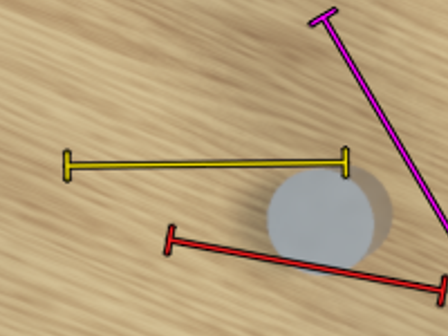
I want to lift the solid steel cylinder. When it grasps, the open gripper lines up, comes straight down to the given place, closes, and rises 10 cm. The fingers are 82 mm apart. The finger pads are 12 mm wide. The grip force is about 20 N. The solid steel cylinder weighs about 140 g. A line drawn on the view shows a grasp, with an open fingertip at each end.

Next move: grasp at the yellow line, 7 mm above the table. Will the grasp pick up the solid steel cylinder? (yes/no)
no
